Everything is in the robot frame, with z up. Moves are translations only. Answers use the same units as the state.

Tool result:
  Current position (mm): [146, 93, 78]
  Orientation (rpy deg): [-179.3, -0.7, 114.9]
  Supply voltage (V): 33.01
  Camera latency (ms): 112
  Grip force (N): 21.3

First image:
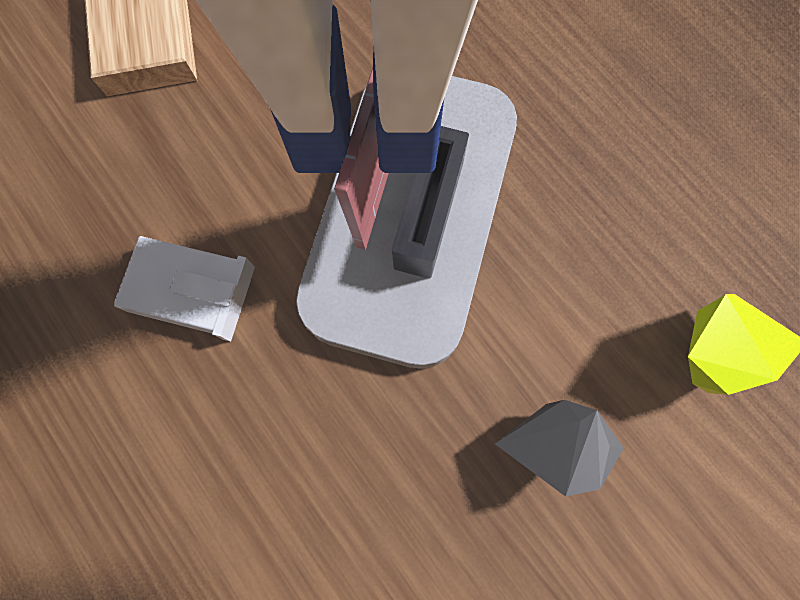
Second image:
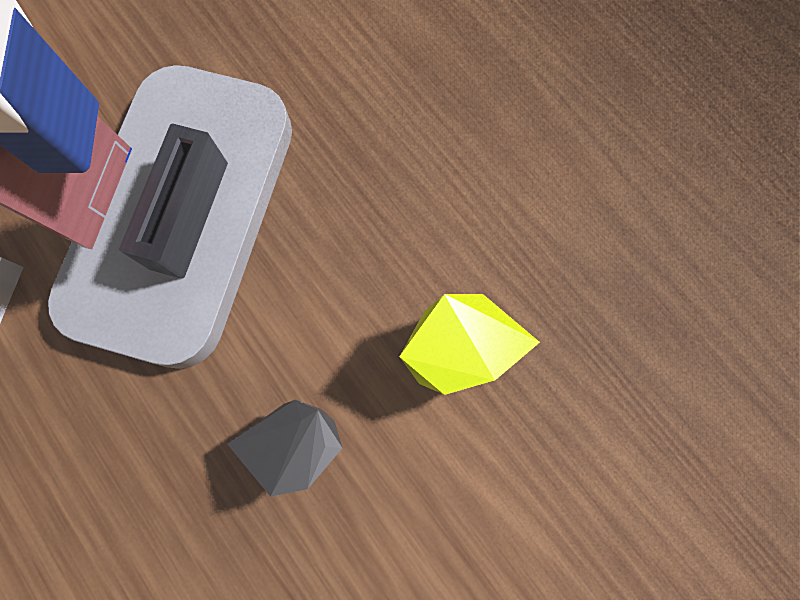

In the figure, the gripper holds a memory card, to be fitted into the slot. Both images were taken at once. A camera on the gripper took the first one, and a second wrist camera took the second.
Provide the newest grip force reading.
21.3 N
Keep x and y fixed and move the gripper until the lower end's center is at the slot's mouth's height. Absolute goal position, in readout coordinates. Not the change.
[146, 93, 77]
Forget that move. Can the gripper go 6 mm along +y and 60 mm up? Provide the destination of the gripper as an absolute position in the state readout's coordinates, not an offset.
[146, 99, 138]
